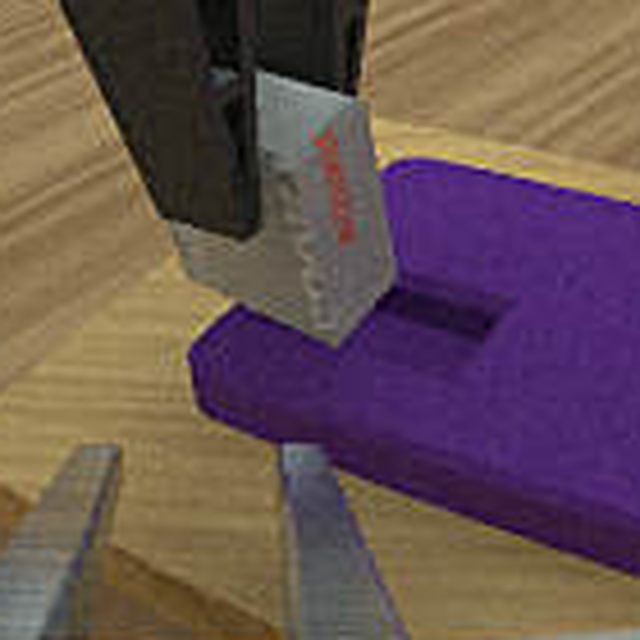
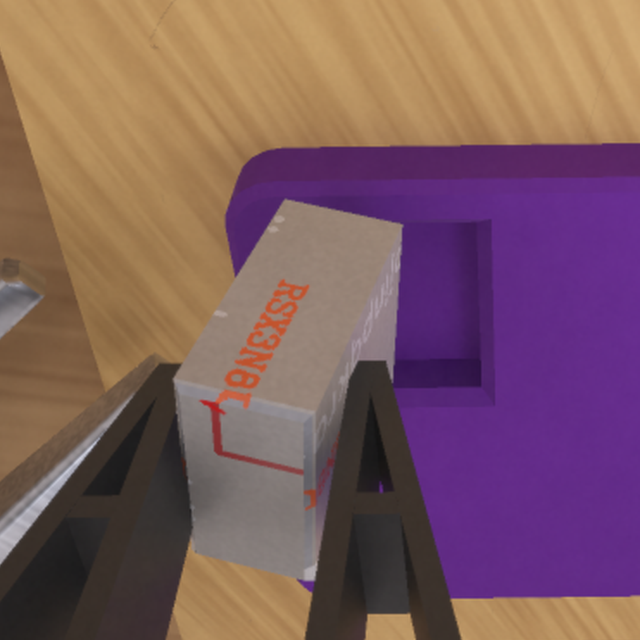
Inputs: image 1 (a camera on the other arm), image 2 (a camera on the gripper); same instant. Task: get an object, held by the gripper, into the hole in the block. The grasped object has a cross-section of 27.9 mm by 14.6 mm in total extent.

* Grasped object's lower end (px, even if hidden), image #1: [290, 282]
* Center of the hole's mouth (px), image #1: [385, 309]
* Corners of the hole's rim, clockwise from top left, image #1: [268, 313], [327, 256], [502, 305], [452, 371]
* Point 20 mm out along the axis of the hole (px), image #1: [380, 192]
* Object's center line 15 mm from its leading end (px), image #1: [269, 205]
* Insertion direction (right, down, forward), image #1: [0.10, 0.86, 0.50]
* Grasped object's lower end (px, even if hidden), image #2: [343, 293]
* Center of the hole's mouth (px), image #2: [416, 319]
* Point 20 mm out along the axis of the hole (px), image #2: [407, 429]
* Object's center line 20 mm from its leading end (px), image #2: [287, 407]
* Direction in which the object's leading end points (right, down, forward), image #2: [0.20, -0.58, 0.79]
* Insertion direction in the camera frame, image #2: [-0.01, -0.58, 0.81]
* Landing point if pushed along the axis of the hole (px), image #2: [349, 259]
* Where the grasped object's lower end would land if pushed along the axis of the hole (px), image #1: [294, 320]

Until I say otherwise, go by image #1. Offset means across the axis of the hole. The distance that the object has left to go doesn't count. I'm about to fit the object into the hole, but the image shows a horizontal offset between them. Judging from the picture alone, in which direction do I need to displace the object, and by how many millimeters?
Right, 13.5 mm.

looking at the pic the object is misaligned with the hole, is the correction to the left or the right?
to the right

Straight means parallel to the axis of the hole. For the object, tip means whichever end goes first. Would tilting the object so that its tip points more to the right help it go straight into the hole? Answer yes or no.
no

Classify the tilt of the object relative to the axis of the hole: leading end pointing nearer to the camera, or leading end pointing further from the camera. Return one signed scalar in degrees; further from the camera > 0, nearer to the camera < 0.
10

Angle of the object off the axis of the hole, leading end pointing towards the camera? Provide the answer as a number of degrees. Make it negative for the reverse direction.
-10

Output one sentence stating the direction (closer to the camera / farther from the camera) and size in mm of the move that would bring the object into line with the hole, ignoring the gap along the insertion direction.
Move it 1.1 mm farther from the camera.

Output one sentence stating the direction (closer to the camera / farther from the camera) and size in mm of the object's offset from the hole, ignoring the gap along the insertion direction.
The object is 1.1 mm closer to the camera.

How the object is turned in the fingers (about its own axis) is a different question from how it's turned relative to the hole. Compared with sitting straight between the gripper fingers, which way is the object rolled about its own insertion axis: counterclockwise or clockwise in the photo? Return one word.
clockwise

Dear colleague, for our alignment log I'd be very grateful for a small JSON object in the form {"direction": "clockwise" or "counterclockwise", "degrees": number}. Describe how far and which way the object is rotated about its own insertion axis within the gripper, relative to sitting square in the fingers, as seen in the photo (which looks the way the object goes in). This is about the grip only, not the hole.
{"direction": "clockwise", "degrees": 7}

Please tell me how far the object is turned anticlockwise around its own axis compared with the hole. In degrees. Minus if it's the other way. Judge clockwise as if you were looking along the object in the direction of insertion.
-7

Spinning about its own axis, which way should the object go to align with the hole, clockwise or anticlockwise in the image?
It should go anticlockwise.
